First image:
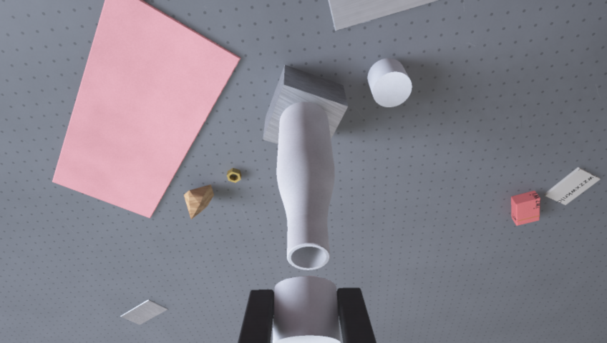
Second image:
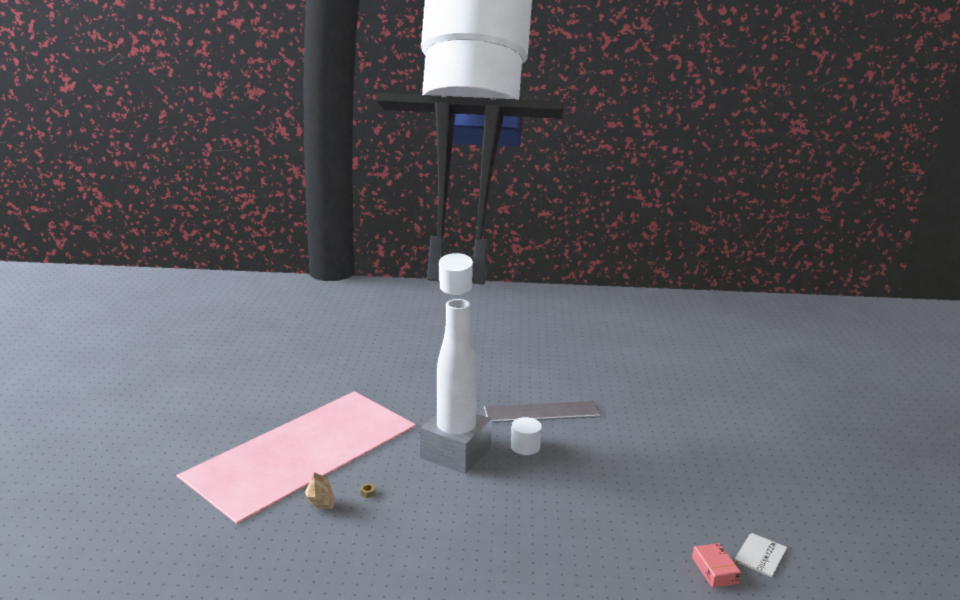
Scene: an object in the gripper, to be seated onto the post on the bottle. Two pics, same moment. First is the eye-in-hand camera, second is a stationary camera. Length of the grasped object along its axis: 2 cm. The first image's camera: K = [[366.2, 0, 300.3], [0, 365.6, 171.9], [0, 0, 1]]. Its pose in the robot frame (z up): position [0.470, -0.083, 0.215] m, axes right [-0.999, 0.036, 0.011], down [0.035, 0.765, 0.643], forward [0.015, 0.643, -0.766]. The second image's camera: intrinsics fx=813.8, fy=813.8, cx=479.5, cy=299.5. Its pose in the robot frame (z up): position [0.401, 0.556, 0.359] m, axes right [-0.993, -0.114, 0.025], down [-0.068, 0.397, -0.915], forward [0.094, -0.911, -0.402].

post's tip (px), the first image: (308, 257)
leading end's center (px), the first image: (305, 288)
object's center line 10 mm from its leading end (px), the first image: (306, 315)
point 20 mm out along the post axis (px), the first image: (310, 303)
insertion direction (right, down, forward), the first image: [-0.01, -0.64, 0.77]
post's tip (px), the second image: (458, 303)
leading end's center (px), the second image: (456, 285)
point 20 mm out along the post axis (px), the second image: (458, 277)
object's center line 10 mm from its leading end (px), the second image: (456, 273)
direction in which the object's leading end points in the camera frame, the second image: [0.00, 0.82, 0.57]
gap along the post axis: 14 mm
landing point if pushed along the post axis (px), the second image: (456, 303)
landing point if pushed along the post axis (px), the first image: (304, 258)
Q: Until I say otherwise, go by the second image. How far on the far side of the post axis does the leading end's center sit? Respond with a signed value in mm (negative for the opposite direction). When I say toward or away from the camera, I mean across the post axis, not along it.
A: 0
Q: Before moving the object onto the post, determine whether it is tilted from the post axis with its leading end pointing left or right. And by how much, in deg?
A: 2 deg right
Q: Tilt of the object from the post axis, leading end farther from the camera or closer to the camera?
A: farther
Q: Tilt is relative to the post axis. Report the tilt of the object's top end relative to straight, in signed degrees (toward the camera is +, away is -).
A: +11°
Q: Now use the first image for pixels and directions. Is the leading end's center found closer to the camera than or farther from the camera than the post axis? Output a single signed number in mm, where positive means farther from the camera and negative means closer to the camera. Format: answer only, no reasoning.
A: 0
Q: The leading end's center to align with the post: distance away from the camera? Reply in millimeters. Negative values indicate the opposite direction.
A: 0
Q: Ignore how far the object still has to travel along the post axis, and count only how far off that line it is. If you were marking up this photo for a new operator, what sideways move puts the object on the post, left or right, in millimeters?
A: Right, 2 mm
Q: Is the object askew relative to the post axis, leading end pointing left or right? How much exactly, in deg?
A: 0 deg
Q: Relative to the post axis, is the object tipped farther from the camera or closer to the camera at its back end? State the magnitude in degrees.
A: 11 deg farther
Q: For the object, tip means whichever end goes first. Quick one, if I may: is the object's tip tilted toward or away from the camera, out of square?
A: Toward
